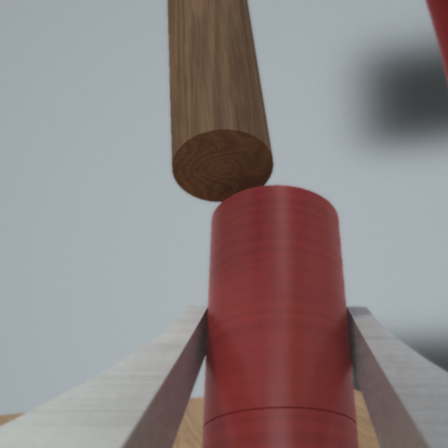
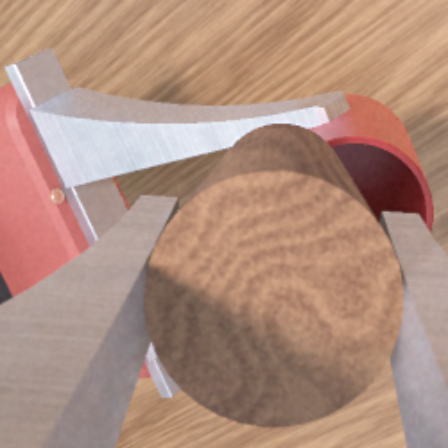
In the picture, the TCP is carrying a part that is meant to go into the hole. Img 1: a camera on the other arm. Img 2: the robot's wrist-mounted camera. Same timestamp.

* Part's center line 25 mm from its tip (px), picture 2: [280, 199]
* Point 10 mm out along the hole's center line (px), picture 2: [355, 224]

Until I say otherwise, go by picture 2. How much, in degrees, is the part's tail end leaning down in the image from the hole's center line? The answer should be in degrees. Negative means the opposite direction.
-7

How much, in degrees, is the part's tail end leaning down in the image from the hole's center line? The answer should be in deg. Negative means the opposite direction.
-7
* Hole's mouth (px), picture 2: [354, 214]

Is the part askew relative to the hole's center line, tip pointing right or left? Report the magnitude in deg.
2° left

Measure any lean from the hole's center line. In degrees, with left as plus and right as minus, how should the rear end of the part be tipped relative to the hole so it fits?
+2°
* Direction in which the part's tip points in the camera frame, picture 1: [0.12, 0.83, -0.55]
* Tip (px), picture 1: [223, 168]
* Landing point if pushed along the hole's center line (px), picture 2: [283, 177]
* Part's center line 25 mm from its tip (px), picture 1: [217, 109]
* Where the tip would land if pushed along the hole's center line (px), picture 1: [222, 200]

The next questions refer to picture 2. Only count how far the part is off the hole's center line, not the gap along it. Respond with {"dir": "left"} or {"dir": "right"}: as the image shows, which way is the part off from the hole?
{"dir": "left"}

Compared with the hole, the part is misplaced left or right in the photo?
Left
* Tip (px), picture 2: [281, 187]
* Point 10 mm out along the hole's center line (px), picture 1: [274, 196]

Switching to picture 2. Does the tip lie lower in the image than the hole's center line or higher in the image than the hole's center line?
Higher
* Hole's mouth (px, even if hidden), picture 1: [274, 224]
